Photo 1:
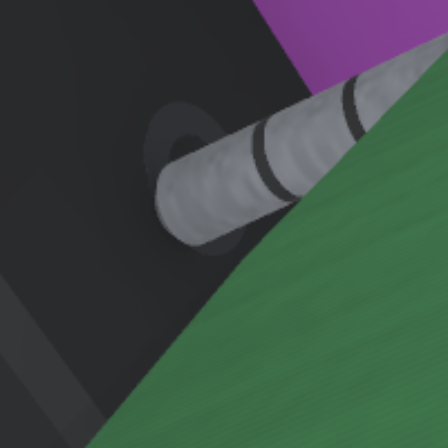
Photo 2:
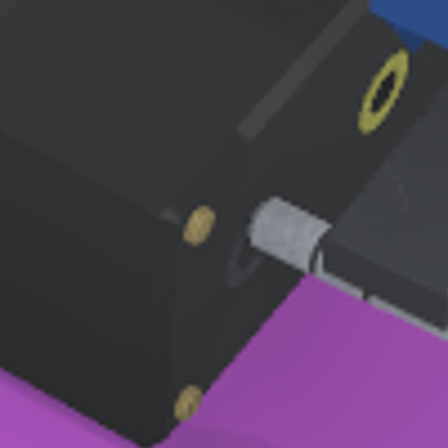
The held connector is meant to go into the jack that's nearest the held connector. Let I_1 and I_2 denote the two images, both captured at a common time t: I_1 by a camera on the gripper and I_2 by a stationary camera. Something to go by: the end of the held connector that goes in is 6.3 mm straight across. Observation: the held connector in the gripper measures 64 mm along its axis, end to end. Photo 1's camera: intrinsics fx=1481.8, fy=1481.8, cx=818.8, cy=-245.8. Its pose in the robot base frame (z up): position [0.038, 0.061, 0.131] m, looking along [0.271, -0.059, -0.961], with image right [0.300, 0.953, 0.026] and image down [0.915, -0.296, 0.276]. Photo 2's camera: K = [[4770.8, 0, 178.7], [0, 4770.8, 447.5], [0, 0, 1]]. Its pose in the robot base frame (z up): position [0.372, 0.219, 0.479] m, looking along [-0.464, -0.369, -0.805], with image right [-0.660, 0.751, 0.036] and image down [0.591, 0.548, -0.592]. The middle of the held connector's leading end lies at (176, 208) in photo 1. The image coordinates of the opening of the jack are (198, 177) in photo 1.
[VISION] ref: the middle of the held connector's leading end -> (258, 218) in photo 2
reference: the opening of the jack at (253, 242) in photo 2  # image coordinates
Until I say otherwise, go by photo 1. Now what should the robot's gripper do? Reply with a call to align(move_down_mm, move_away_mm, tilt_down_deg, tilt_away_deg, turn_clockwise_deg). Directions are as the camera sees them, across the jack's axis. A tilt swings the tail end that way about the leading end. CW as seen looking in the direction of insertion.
align(-1.4, 4.4, 1, 2, 0)
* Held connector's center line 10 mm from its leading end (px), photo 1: (292, 154)
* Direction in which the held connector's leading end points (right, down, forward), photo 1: [-0.89, 0.43, 0.12]
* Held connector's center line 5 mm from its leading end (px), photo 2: (293, 235)
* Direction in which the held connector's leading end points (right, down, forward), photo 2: [-0.85, -0.43, 0.31]
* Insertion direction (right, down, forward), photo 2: [-0.83, -0.47, 0.31]
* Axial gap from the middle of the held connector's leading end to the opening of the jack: 0.2 mm
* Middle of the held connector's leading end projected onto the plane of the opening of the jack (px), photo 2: (256, 217)
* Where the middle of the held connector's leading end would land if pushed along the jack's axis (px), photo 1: (173, 209)
